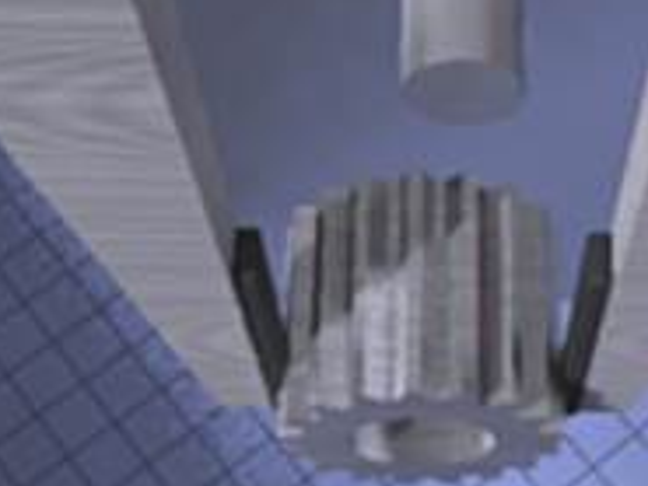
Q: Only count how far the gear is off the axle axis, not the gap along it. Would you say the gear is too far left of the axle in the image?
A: Yes
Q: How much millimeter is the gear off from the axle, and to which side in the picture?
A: 3.8 mm to the left
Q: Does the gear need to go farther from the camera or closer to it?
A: Closer to the camera, by 3.1 mm.
